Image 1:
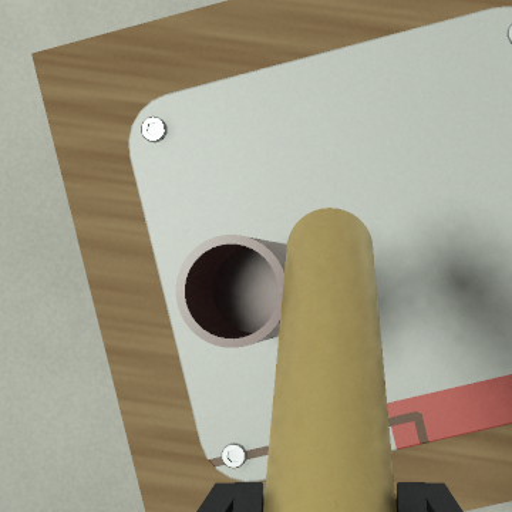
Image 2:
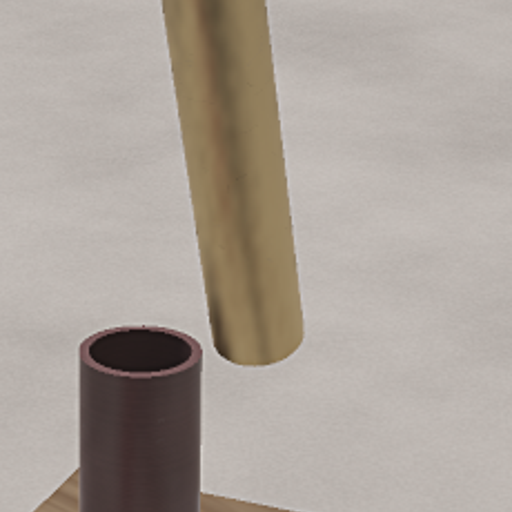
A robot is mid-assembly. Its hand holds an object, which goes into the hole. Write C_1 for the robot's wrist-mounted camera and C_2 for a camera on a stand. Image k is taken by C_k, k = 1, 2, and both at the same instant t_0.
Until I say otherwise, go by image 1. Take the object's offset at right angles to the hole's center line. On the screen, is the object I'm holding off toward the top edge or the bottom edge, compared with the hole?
top
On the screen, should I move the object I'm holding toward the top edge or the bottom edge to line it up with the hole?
bottom
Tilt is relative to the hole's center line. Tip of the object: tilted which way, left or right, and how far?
6° to the left
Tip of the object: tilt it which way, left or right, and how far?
6° to the right
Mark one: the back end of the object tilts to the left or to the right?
right
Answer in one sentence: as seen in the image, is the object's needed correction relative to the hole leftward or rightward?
Its needed correction is leftward.
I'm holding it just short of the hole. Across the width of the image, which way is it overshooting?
To the right.
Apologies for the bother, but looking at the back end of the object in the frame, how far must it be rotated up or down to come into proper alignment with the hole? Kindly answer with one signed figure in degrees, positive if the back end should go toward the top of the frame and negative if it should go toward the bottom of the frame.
+20°
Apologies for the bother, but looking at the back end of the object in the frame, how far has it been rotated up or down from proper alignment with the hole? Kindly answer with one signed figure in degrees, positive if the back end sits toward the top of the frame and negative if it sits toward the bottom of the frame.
-20°
